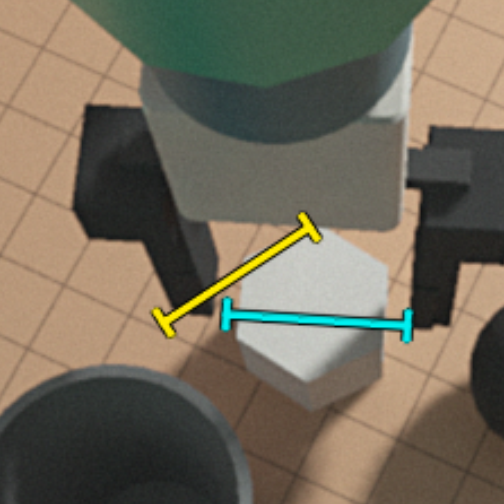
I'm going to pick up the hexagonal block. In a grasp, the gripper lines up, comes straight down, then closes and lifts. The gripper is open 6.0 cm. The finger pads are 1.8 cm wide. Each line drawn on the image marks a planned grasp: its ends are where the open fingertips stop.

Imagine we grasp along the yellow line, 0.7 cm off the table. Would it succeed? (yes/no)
no
